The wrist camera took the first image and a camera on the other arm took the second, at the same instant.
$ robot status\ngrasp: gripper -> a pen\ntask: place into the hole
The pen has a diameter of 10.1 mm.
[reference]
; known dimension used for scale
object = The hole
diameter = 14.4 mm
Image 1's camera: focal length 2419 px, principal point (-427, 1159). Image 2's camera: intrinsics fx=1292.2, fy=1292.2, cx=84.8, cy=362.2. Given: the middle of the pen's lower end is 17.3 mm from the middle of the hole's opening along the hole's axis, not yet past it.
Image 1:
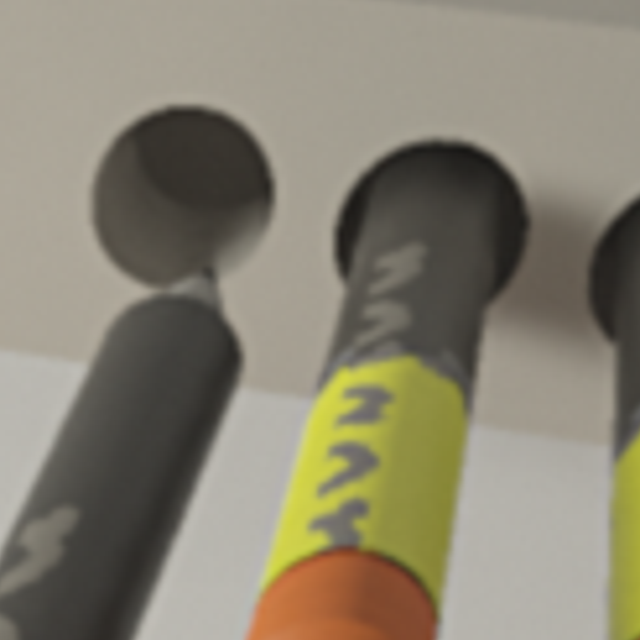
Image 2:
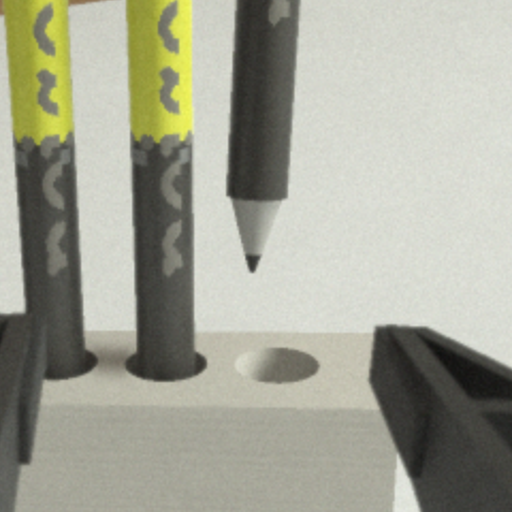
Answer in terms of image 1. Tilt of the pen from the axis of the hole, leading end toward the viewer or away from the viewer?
Toward
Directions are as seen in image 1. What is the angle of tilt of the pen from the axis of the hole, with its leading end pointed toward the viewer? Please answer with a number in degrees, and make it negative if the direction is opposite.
9.8
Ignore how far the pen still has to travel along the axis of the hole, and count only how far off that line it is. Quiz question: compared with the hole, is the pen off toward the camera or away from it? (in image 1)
Toward it
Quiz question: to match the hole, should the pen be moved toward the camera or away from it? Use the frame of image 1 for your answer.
Away from it
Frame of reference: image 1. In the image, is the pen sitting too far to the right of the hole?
Yes
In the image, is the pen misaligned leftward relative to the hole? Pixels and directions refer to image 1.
No
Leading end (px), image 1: (209, 274)
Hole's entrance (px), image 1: (181, 200)
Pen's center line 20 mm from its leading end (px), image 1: (147, 415)
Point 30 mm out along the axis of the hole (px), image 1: (120, 330)
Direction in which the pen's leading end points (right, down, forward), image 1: [0.37, -0.70, 0.61]
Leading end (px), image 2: (252, 272)
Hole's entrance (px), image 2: (277, 365)
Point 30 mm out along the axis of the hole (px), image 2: (280, 198)
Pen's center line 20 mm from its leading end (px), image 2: (259, 151)
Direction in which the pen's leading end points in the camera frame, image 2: [-0.02, 0.96, 0.28]
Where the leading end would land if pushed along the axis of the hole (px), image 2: (251, 365)
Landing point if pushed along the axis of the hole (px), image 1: (239, 203)
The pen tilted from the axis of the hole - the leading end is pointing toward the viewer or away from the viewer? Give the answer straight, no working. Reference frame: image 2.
Toward
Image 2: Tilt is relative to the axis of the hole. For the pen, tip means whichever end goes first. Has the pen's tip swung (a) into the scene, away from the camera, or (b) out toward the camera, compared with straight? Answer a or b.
b
